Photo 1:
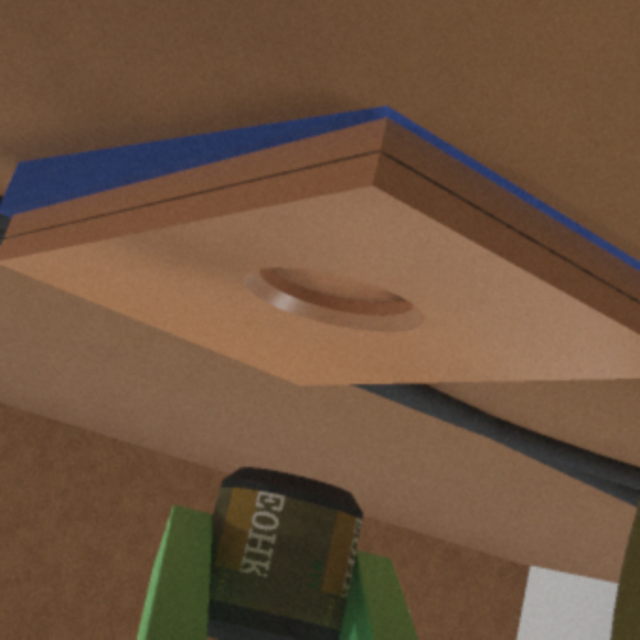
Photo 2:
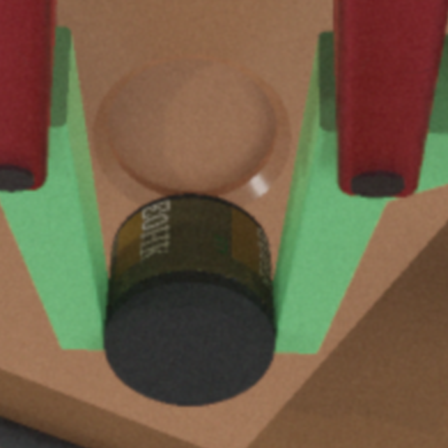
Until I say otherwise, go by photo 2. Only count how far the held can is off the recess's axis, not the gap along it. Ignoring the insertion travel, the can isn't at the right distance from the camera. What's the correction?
Move it farther from the camera.

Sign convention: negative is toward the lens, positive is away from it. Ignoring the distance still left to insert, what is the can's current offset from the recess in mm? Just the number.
-1.7
